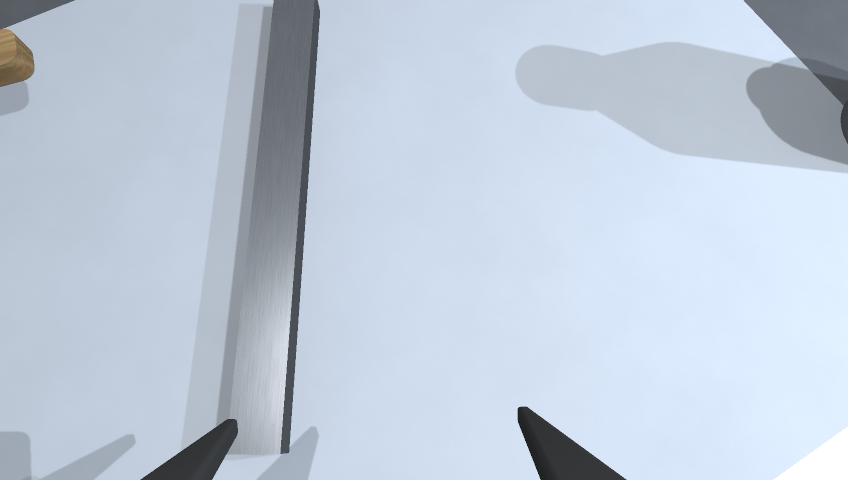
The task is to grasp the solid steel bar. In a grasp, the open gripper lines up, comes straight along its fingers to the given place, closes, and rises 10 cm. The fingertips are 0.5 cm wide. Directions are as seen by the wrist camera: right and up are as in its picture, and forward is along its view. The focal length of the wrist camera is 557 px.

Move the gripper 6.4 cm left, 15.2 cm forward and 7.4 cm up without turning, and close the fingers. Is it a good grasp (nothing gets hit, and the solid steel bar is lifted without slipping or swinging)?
Yes.

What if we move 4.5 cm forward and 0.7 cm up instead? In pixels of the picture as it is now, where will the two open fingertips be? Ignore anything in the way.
(281, 362) and (495, 354)

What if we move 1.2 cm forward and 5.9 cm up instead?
(251, 203) and (510, 194)

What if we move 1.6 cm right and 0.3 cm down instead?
(299, 437) and (578, 424)

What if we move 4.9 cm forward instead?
(284, 379) and (494, 371)

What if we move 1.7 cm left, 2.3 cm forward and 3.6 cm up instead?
(206, 284) and (449, 275)

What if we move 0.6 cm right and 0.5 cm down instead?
(260, 446) and (539, 434)
